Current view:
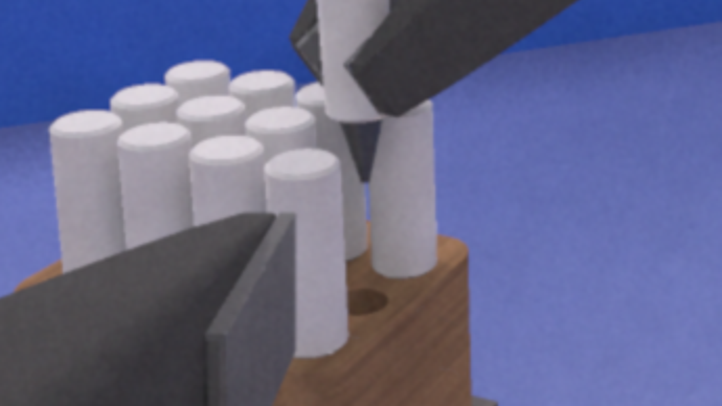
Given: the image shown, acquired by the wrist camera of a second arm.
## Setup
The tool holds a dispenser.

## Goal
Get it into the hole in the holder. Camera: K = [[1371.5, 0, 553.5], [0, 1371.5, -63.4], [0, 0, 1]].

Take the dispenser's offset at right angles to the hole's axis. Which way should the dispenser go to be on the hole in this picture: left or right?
left
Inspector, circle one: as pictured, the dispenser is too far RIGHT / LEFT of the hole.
Right
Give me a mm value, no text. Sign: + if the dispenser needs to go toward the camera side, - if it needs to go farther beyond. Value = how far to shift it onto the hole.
3.5
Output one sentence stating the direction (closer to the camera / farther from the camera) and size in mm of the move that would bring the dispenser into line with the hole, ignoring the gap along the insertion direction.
Move it 3.5 mm closer to the camera.
